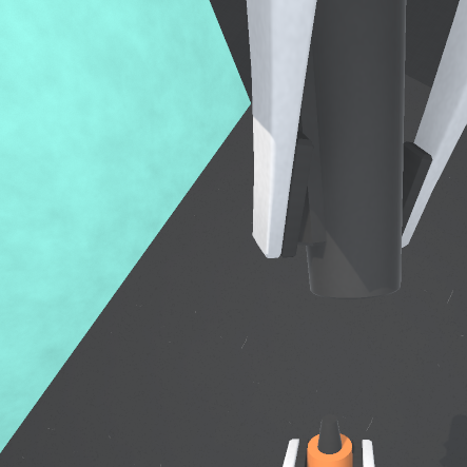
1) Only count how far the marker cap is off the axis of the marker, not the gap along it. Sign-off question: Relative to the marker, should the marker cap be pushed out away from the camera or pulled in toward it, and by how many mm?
Out away from the camera, 5 mm
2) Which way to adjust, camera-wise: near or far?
Far.
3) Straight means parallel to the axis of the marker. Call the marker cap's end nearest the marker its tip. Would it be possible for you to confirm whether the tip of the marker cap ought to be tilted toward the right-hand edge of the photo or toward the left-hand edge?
It ought to be tilted toward the left-hand edge.
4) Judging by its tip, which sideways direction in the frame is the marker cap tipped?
Right
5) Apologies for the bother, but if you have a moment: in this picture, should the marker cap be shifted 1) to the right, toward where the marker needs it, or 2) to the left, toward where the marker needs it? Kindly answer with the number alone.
2
